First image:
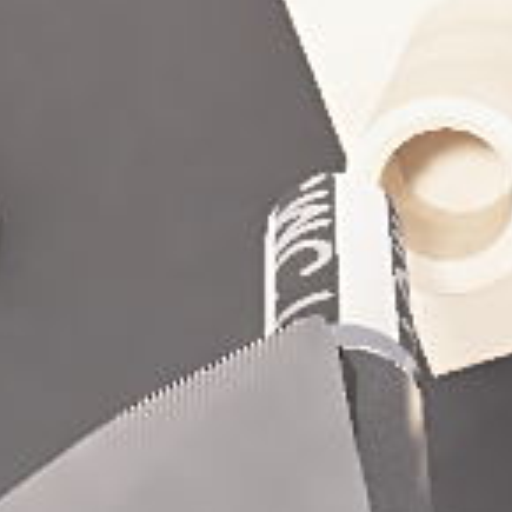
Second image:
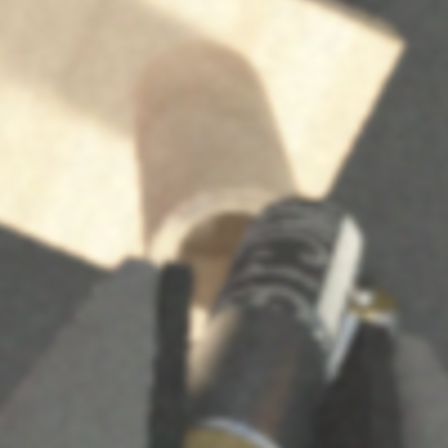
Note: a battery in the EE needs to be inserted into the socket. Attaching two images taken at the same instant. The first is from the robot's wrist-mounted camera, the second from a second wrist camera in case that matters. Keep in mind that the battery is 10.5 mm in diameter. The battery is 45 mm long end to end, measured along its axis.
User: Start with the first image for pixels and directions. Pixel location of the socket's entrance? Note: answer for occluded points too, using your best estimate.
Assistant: (444, 200)
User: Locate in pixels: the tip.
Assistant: (335, 232)
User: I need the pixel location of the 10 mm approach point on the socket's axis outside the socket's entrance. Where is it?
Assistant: (433, 238)
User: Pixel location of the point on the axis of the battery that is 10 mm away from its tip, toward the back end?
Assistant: (338, 299)
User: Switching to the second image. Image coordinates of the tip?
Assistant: (302, 249)
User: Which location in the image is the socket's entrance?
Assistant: (233, 270)
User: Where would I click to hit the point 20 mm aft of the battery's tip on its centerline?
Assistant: (269, 342)
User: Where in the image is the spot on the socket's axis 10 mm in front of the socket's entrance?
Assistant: (243, 317)
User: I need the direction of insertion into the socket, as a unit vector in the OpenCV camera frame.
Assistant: [-0.08, -0.24, 0.97]
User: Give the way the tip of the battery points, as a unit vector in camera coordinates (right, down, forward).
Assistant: [0.17, -0.20, 0.96]
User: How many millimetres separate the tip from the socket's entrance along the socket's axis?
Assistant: 8.1 mm
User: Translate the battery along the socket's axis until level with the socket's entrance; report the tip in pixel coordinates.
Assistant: (292, 214)
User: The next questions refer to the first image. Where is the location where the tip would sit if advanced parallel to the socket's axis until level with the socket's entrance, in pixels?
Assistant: (349, 201)
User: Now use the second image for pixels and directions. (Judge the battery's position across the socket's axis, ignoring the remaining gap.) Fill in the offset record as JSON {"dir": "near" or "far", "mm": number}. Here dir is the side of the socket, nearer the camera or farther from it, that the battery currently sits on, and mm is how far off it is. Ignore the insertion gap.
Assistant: {"dir": "near", "mm": 4.2}
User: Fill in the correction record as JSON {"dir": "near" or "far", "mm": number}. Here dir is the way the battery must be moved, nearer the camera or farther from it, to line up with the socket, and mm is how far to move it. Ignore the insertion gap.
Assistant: {"dir": "far", "mm": 4.2}
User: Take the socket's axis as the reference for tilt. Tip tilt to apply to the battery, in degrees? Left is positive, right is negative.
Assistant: +13.6°
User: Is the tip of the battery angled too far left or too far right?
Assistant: Too far right
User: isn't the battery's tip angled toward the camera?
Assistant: no
